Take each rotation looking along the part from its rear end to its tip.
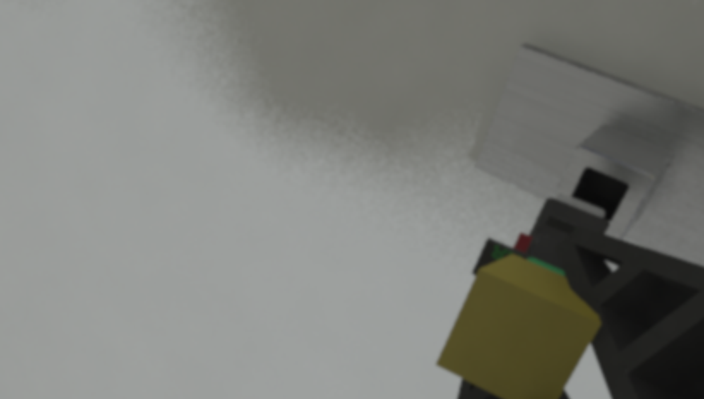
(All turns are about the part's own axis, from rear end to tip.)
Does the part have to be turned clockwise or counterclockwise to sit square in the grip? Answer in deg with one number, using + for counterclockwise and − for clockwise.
-20.0
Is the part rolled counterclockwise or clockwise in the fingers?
Counterclockwise
